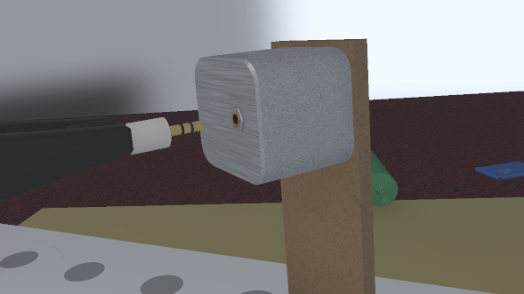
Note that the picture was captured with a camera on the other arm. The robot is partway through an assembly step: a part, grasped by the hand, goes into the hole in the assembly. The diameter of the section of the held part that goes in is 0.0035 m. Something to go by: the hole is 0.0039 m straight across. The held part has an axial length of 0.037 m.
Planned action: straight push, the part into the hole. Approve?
Yes. It's lined up and straight, so guide it straight in.
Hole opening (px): [235, 119]
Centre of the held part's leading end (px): [202, 125]
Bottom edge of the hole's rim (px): [236, 124]
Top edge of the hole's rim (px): [234, 113]
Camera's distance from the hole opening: 17.9 cm
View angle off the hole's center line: 62.4 deg
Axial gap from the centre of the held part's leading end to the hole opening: 0.013 m
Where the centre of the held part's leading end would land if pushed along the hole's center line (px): [235, 118]
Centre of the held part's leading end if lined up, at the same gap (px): [202, 125]
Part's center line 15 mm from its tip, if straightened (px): [162, 132]
